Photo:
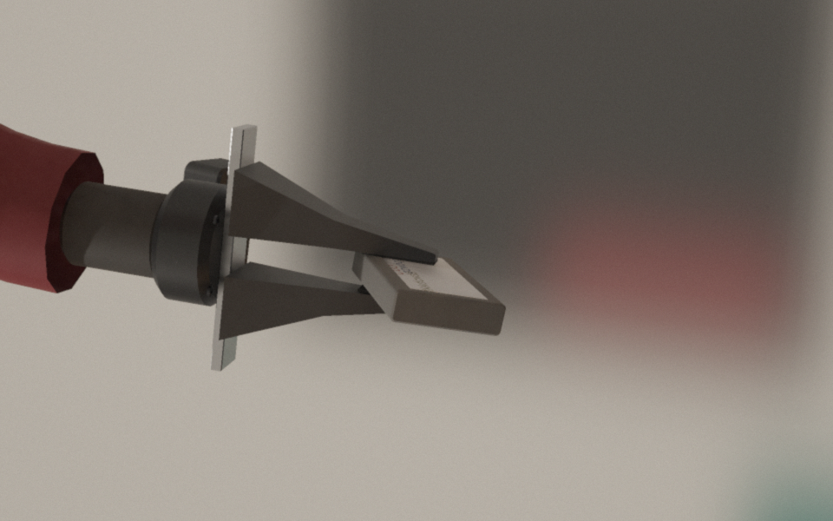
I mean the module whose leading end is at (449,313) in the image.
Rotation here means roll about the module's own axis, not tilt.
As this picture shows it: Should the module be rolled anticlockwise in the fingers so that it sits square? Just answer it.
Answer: yes
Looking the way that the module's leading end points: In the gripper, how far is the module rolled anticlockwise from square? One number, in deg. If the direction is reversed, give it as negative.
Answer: 4.8
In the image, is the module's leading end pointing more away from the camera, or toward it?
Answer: toward
